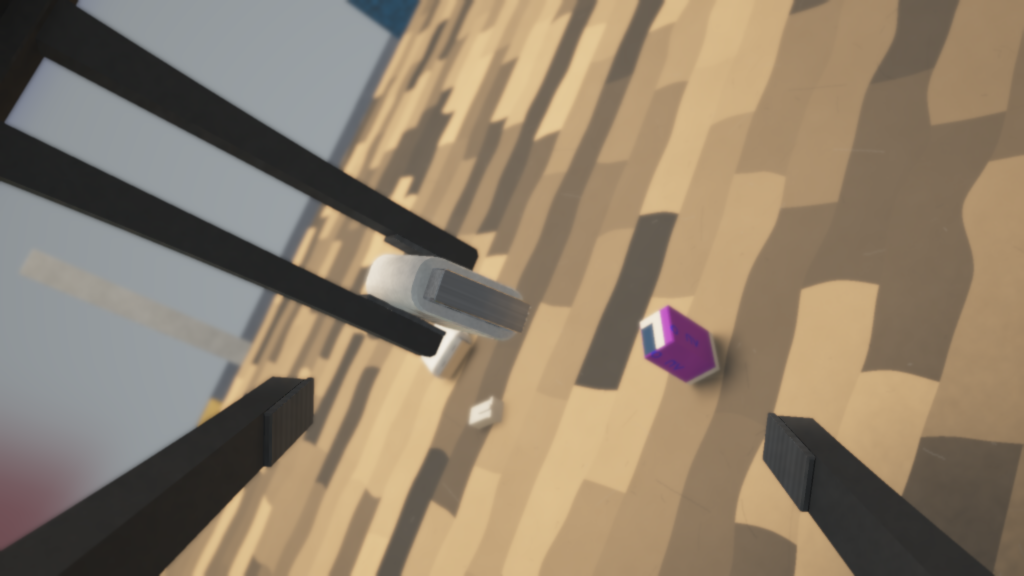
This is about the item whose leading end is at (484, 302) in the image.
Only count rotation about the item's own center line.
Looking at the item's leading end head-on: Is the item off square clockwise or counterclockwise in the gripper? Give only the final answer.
counterclockwise
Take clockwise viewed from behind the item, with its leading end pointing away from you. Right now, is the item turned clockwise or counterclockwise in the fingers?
clockwise
